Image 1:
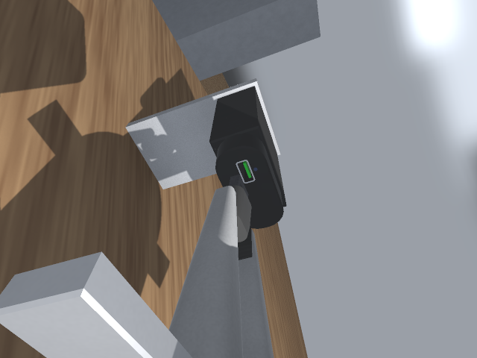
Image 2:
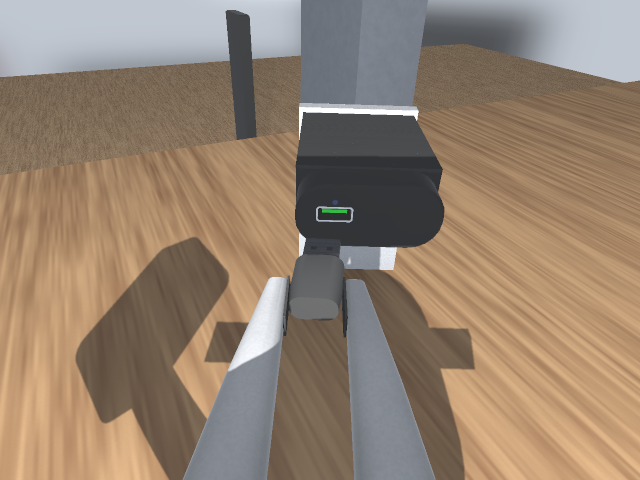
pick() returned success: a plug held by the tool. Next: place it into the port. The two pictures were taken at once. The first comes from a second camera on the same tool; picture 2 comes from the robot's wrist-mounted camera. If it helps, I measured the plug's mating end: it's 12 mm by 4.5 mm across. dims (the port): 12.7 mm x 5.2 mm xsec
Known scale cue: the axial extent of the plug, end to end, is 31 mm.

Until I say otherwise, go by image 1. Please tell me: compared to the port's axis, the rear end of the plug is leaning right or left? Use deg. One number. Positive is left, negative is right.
4.4
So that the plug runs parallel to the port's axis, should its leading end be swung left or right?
left
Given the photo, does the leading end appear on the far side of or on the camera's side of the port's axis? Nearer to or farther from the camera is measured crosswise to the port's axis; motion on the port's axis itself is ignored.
camera's side
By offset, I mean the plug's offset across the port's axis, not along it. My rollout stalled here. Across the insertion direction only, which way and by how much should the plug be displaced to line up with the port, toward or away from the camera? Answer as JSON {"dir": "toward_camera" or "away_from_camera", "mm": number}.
{"dir": "away_from_camera", "mm": 3.3}
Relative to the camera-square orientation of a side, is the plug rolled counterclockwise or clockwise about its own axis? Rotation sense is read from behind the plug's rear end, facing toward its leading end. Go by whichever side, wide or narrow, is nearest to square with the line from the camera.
counterclockwise
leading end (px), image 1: x=239, y=185
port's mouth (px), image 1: x=245, y=171
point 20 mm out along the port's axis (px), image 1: x=245, y=195
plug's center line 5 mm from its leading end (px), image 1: x=238, y=191
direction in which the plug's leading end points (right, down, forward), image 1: [0.09, -0.51, 0.86]
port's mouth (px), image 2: x=334, y=214
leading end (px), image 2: x=323, y=243
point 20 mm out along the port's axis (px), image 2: x=335, y=244
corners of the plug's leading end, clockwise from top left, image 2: x=306, y=237, x=340, y=239, x=340, y=249, x=306, y=247
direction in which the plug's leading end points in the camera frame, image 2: [0.10, -0.60, 0.79]
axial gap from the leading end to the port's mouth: 17.1 mm
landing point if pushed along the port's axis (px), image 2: x=323, y=217
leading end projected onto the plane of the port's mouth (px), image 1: x=240, y=166
